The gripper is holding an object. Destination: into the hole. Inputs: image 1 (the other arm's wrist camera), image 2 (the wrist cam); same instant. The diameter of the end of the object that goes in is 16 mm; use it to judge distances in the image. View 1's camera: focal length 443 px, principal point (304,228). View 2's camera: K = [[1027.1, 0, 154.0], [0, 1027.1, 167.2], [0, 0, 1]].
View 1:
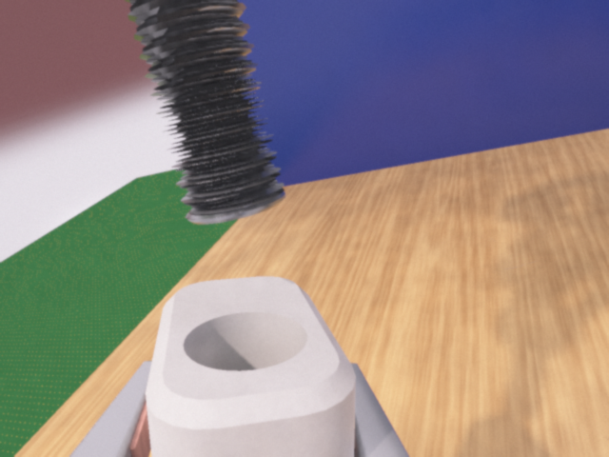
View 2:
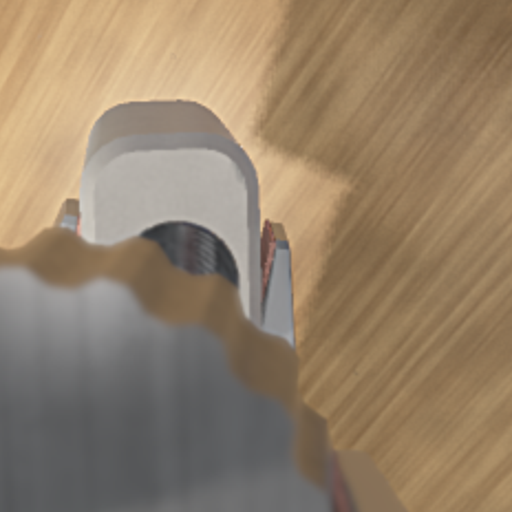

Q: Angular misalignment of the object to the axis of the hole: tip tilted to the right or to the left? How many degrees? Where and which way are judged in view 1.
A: 11° right
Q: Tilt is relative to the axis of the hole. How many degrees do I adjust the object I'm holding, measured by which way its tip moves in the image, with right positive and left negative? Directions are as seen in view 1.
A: -11°
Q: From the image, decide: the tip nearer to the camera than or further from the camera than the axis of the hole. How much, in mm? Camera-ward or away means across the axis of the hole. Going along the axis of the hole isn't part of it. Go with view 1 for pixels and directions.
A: 10.6 mm further
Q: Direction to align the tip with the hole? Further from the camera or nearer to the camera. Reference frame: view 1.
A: Nearer
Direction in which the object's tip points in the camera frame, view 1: [0.20, 0.94, 0.26]
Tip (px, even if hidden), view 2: (179,278)
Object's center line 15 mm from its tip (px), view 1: (212,110)
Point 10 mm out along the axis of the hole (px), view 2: (177,341)
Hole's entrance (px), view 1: (246,337)
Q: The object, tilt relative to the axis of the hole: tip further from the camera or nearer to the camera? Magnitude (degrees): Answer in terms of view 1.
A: 0°
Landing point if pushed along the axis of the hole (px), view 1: (242,307)
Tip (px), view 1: (237,208)
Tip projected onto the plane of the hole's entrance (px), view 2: (172,246)
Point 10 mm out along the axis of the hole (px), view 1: (243,269)
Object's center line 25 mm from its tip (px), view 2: (146,344)
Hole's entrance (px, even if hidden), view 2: (173,318)
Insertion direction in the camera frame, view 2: [-0.04, -0.17, 0.98]
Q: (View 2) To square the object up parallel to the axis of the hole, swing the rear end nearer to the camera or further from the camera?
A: Further
